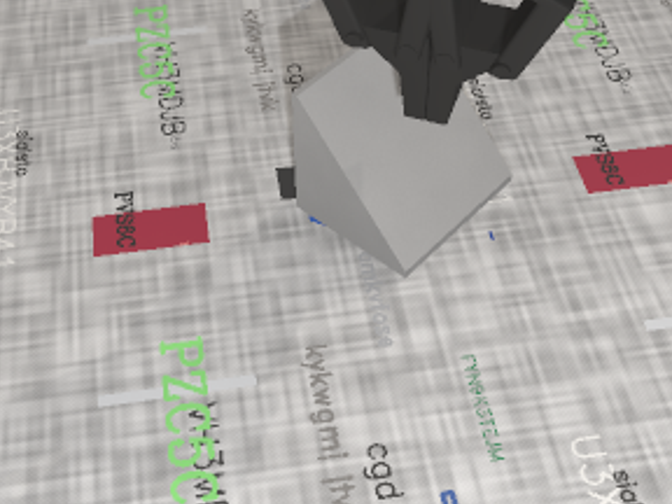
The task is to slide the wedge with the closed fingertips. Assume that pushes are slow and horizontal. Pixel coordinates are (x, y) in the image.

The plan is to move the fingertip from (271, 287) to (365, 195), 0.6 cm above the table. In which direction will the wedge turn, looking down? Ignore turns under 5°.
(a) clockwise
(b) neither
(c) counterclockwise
b
